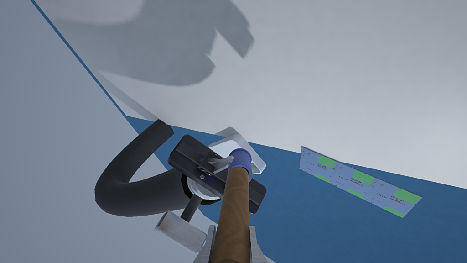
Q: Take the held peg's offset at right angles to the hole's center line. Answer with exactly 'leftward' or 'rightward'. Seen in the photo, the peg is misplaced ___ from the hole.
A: leftward

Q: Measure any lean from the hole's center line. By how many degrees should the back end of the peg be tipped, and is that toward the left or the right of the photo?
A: 2.1°, toward the right.

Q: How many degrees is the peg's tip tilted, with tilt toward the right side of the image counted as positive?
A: 2.1°

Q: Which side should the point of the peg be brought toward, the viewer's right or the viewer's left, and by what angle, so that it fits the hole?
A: The viewer's left, 2.1°

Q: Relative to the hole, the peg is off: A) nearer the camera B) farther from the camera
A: A
